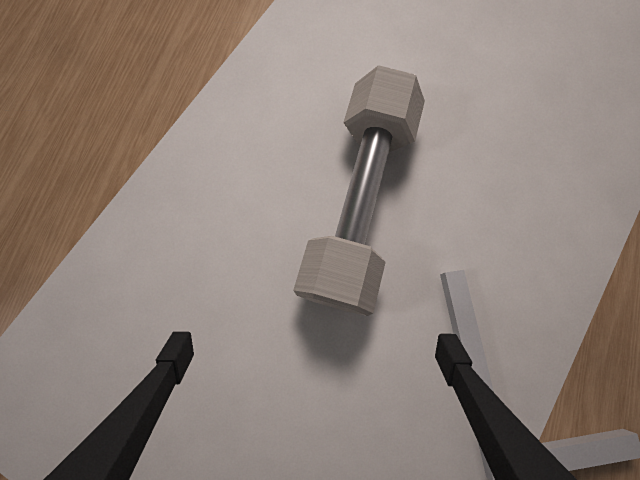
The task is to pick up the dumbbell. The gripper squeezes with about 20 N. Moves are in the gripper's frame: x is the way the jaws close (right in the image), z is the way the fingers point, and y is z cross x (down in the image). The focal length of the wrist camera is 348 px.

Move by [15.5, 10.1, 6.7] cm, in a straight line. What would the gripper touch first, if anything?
Nothing
